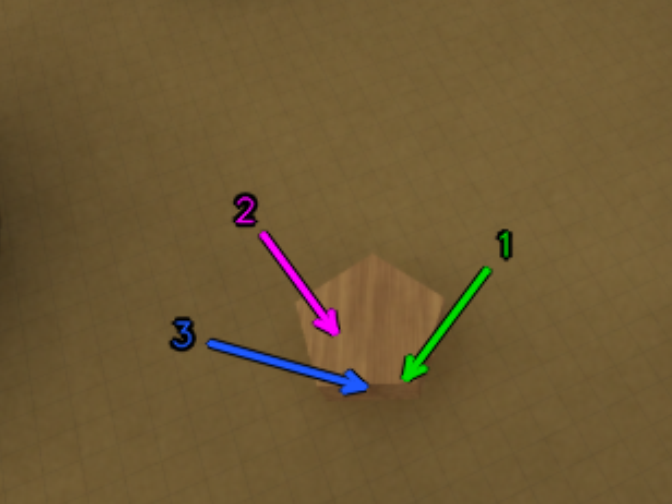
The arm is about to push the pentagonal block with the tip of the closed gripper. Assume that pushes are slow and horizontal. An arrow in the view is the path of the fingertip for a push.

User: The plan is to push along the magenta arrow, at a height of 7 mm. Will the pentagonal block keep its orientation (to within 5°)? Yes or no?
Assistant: No
